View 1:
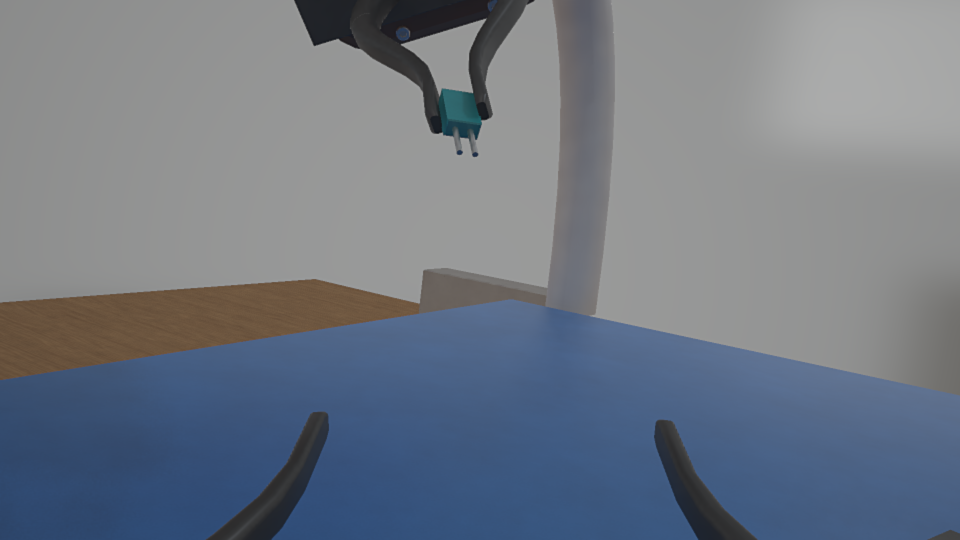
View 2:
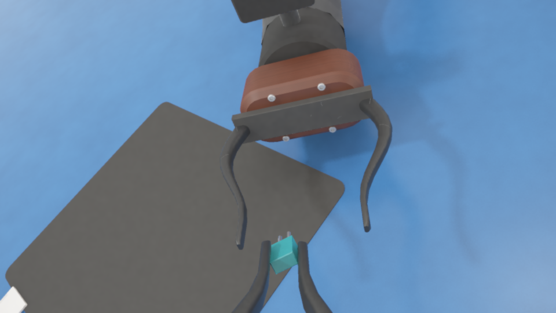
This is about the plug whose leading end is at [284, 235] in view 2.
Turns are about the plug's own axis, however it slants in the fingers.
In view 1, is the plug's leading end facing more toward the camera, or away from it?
toward
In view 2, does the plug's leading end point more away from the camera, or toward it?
away
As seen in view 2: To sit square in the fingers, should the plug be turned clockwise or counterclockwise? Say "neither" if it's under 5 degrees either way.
clockwise
